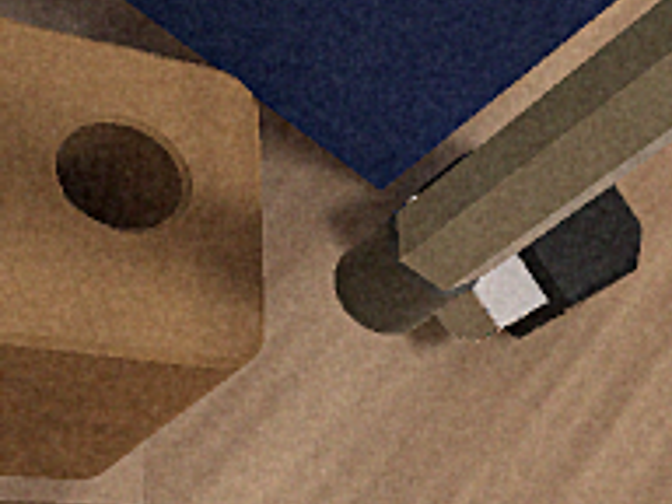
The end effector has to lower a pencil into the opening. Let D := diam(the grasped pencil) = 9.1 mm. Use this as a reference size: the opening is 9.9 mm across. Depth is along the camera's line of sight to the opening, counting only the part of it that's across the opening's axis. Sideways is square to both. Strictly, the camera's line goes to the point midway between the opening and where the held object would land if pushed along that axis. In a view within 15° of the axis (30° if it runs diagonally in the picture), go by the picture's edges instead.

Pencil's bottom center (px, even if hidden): (377, 292)
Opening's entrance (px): (123, 173)
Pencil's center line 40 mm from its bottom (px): (616, 112)
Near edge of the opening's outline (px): (80, 205)
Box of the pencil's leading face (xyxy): [339, 257, 414, 328]
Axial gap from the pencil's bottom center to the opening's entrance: 0.0013 m
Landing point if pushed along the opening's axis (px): (371, 297)

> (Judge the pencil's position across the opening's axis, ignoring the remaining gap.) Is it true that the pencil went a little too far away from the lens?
Yes

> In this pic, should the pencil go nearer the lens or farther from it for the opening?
Nearer

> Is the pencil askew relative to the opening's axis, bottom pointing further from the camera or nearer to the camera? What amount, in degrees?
Nearer, 1 degree

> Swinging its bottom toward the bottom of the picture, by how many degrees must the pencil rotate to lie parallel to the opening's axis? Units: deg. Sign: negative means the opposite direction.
0

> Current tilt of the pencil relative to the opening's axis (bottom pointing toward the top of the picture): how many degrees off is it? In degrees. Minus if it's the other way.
0
